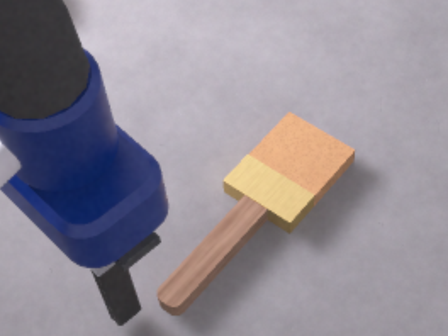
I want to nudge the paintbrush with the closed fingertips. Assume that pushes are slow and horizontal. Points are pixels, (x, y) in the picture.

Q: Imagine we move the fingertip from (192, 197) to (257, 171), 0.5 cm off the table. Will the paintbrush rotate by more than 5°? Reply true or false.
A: true
